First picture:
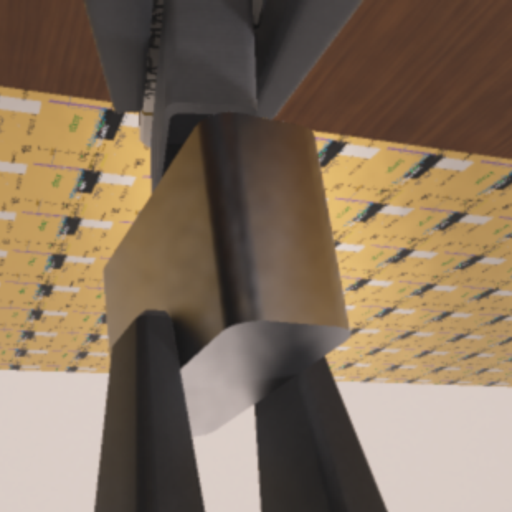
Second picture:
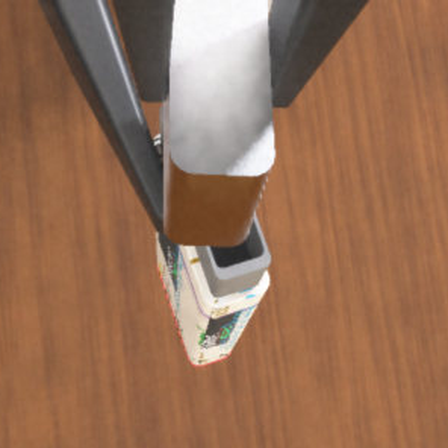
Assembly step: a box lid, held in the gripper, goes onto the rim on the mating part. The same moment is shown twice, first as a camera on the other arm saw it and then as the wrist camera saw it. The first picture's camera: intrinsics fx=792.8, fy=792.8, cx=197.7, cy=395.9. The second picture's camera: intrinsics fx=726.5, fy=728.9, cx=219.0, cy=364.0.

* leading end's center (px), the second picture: (204, 143)
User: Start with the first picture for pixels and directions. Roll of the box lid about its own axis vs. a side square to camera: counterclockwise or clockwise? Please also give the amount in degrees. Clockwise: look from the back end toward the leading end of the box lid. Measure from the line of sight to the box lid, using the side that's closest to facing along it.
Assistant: 28 degrees clockwise
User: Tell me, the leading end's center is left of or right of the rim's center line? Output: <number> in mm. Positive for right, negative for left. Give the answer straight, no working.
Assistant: -0.1
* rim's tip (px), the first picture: (196, 178)
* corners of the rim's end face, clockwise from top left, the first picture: (166, 101), (259, 105), (218, 233), (150, 232)
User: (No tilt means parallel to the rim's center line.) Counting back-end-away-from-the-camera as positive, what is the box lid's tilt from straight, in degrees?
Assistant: -5 degrees
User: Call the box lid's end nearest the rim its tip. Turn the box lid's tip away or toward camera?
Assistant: toward
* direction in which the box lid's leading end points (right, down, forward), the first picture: [-0.11, -0.94, 0.31]
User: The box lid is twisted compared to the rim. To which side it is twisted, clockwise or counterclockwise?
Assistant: Clockwise
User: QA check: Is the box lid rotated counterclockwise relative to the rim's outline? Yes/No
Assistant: No
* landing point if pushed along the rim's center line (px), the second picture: (202, 160)
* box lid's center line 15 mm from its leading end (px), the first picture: (207, 309)
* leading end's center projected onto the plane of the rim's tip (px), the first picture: (195, 159)
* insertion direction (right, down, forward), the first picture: [-0.02, -0.98, 0.22]
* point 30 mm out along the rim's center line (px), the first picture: (200, 370)
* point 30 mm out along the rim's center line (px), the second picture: (226, 115)
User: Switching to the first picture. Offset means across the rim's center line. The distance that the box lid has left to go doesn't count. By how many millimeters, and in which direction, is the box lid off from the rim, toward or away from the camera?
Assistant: 5.6 mm toward the camera
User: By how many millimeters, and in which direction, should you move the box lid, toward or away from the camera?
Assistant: 5.6 mm away from the camera
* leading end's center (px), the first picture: (196, 212)
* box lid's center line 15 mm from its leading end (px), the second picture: (212, 96)
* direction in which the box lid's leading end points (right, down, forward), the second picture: [-0.11, 0.25, 0.96]
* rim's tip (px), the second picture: (214, 184)
